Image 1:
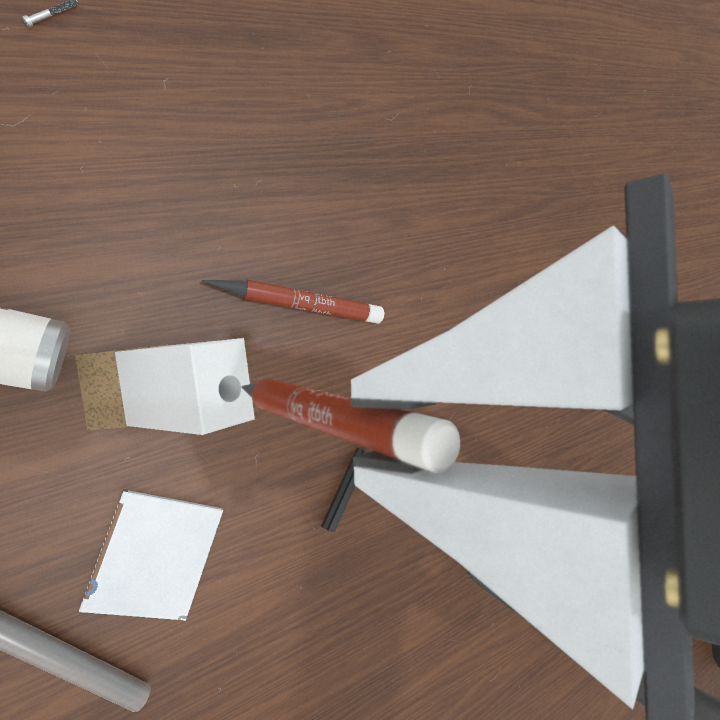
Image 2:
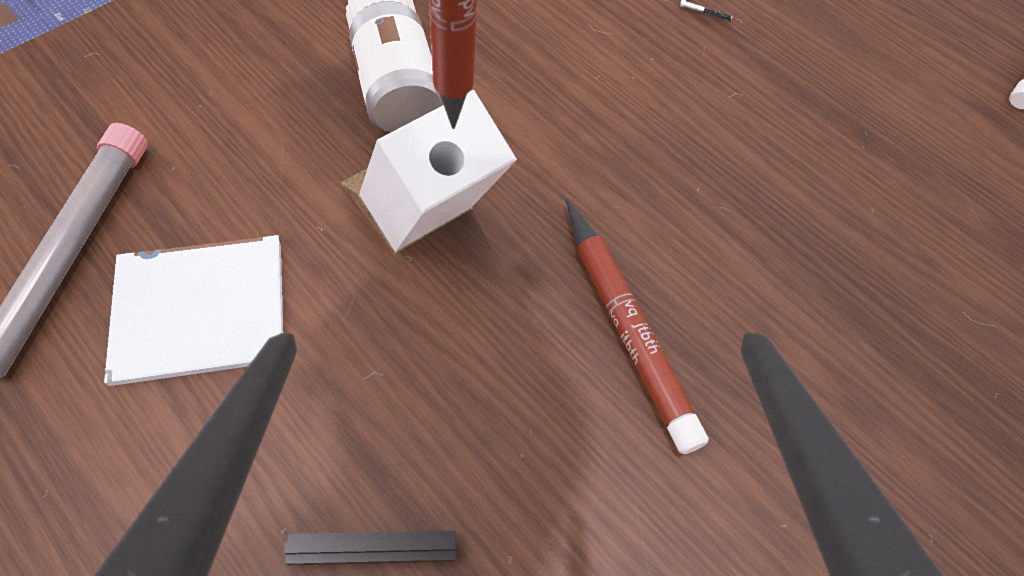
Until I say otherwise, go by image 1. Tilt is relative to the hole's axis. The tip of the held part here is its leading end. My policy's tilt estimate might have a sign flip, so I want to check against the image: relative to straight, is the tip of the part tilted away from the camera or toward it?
The tip is tilted away from the camera.
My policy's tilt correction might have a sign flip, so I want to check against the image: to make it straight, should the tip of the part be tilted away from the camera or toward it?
The tip should be tilted toward the camera.
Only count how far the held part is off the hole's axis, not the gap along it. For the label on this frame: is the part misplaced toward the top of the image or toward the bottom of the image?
Top
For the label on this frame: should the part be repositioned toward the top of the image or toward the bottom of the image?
Bottom
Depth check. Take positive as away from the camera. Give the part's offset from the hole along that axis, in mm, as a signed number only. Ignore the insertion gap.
-4.6
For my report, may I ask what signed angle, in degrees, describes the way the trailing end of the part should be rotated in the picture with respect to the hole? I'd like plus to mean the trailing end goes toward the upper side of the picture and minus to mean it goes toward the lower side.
+6°
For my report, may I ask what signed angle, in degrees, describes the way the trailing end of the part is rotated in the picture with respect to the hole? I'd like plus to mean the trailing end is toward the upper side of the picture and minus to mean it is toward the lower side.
-6°
